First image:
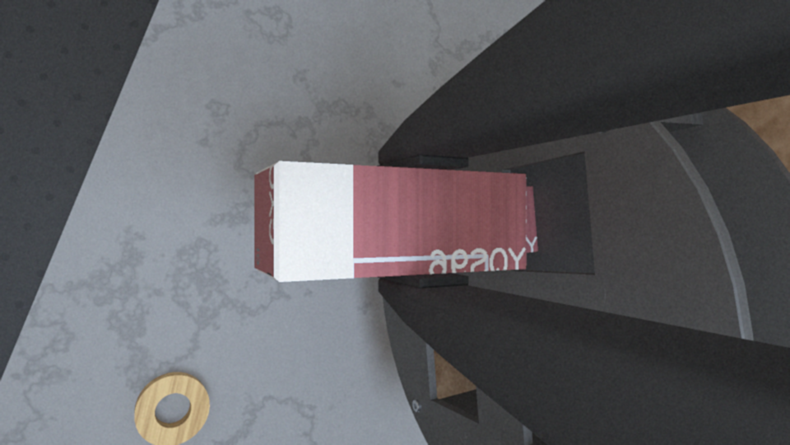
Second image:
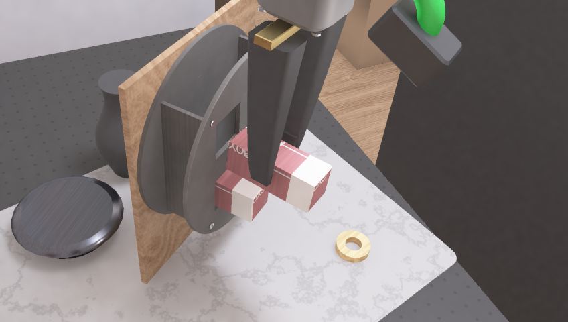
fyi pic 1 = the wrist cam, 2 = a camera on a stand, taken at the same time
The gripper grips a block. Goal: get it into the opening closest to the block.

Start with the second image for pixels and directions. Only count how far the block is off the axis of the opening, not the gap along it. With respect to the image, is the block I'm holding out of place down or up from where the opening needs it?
down

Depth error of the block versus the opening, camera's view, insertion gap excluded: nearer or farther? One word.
farther

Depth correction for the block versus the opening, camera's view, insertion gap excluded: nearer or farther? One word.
nearer

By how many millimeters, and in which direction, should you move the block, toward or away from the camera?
7.6 mm toward the camera

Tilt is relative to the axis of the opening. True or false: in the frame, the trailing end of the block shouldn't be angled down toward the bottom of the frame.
True

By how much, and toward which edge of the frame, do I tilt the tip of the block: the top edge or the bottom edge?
4° toward the bottom edge

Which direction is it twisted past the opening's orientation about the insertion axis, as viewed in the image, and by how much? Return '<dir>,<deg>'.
clockwise,3
